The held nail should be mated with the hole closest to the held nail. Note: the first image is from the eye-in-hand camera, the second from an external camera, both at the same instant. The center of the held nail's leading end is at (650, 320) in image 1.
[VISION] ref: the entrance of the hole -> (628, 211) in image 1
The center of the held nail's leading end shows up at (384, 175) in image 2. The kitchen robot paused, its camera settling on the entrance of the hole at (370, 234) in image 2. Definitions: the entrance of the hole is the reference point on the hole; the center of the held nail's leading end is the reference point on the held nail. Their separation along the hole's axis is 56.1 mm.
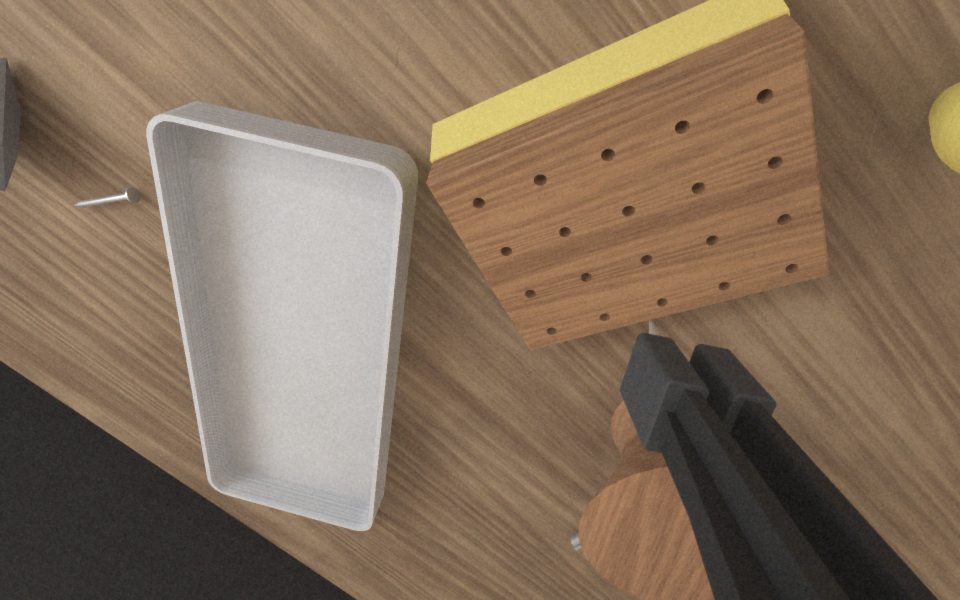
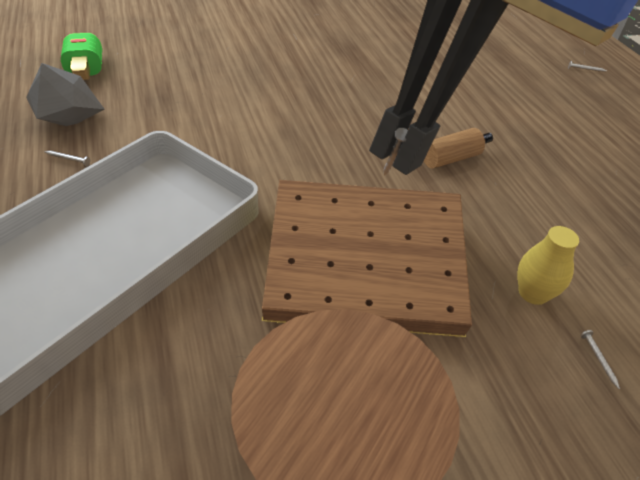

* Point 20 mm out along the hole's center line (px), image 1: (634, 246)
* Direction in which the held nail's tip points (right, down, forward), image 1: [-0.04, -0.71, 0.70]
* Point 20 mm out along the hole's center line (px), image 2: (374, 216)
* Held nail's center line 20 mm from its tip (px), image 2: (393, 153)
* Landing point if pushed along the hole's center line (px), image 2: (371, 231)
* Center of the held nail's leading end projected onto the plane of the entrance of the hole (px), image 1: (629, 206)
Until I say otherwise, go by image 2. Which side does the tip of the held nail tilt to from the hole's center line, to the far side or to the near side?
Far side
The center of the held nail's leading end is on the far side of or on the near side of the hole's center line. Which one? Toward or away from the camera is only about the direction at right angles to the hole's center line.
Far side
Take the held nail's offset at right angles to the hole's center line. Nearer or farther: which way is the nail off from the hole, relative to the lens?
Farther
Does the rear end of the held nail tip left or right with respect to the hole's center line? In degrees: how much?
Right, 7 degrees
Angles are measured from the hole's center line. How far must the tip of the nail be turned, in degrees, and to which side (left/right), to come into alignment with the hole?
7 degrees, right
